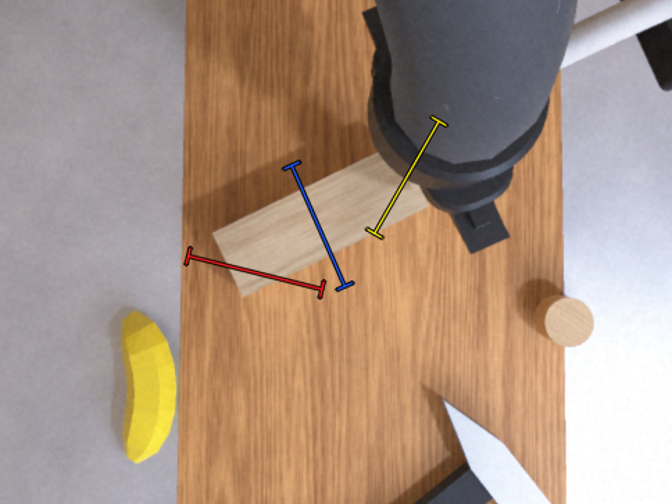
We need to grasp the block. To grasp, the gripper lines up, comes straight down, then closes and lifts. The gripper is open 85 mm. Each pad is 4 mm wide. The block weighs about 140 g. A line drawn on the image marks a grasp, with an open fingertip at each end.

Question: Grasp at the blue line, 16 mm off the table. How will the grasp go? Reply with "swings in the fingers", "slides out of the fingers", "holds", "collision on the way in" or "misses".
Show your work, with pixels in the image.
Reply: Open fingertips: (291, 165) and (344, 286)
Way in: clear.
The fingers overlap it by 26 mm from their tips.
Width at the pads: 43 mm
Once gripped, the pads press on it head-on.
Weight: about 140 g
Center of mass: (321, 220), 4 mm horizontally from the middle of where it's gripped
The pads can hold that.
Answer: holds
